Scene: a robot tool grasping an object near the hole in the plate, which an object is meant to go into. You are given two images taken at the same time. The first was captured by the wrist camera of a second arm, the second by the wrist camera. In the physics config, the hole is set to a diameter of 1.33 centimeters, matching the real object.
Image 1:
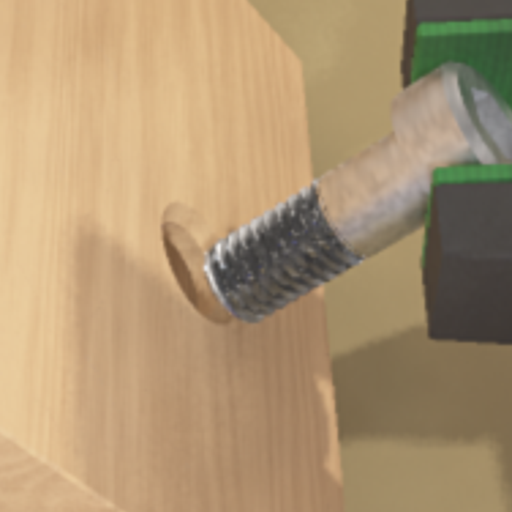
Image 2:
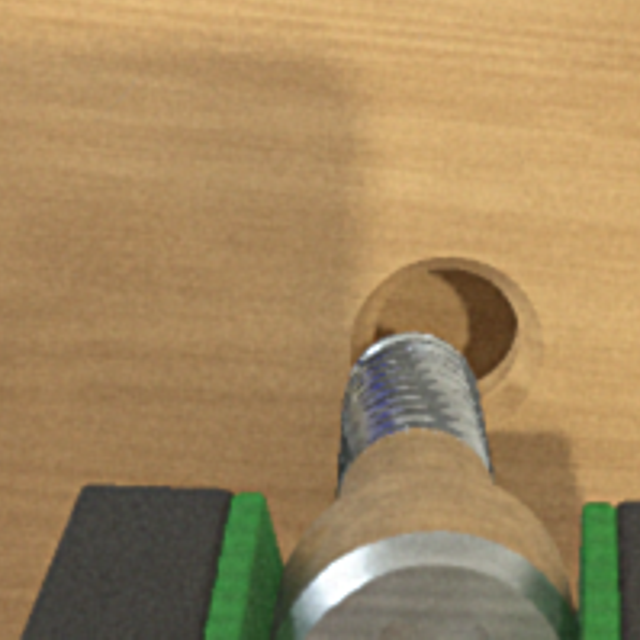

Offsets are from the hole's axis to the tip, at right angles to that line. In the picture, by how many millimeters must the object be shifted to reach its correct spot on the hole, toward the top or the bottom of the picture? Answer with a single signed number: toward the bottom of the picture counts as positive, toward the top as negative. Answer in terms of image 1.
-4.4 mm
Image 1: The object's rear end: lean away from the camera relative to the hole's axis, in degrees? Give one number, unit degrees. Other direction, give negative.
-3.2
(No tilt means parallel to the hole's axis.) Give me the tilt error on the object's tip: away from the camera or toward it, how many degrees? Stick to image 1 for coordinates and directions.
Away from the camera, 3.2°
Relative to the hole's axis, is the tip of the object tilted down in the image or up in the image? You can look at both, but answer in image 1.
down
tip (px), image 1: (231, 285)
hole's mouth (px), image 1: (200, 262)
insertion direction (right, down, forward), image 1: [-0.79, 0.38, 0.48]
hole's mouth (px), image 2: (446, 348)
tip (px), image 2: (410, 396)
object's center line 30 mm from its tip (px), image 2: (422, 597)
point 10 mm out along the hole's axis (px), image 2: (447, 410)
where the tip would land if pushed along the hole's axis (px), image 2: (411, 381)
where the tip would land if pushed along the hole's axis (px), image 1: (215, 292)
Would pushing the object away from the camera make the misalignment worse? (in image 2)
Yes
